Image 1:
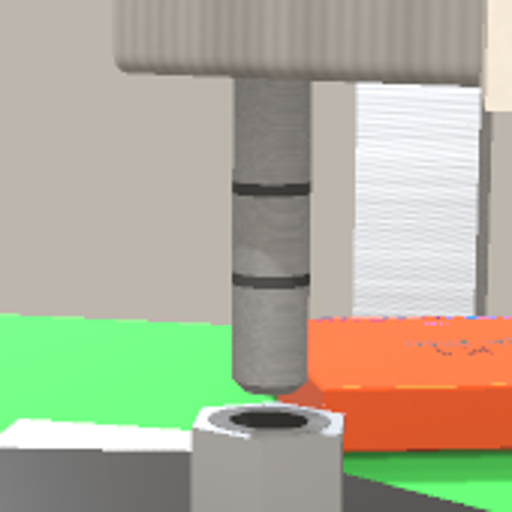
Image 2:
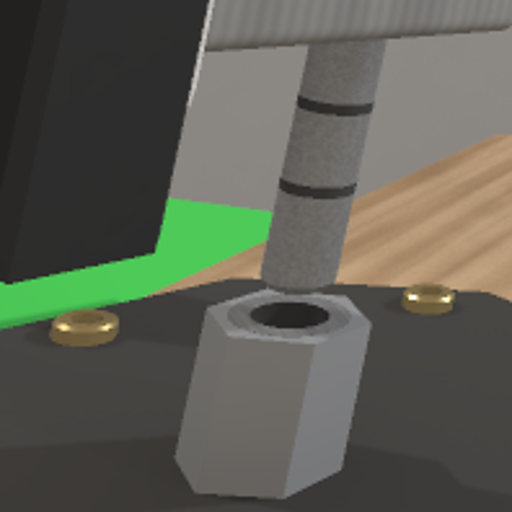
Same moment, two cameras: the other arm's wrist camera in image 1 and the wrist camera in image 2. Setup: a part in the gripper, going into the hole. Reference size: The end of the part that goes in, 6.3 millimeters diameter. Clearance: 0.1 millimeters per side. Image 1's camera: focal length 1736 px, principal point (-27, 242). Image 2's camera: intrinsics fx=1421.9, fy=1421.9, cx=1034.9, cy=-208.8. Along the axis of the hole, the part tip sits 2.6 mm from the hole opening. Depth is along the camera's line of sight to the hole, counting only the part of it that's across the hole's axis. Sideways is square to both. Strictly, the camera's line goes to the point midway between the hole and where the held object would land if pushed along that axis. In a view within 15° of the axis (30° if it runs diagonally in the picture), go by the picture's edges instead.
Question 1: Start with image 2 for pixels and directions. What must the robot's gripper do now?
It's lined up and straight, so slide it straight in.

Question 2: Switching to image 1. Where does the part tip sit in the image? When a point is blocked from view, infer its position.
(269, 389)

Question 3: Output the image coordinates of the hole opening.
(269, 420)

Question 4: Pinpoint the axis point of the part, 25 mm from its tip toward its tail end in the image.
(272, 89)

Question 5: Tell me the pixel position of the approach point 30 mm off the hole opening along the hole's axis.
(273, 59)

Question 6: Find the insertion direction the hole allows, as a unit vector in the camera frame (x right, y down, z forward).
[0.01, 0.99, 0.14]

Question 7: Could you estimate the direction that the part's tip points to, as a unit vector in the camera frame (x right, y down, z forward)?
[0.01, 0.99, 0.13]

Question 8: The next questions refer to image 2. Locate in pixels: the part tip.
(296, 286)

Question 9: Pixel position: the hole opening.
(290, 315)

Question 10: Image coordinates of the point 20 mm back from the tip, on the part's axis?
(342, 69)

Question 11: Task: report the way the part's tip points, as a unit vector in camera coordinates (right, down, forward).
[-0.19, 0.98, -0.05]

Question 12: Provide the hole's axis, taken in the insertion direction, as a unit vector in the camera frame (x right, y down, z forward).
[-0.19, 0.98, -0.04]

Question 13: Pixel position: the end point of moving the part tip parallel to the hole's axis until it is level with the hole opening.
(290, 315)

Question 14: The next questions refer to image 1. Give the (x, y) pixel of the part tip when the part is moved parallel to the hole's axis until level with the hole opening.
(269, 420)

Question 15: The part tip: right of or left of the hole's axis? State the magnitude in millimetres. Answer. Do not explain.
0.0 mm

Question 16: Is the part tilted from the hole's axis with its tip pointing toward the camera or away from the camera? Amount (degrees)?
0 degrees
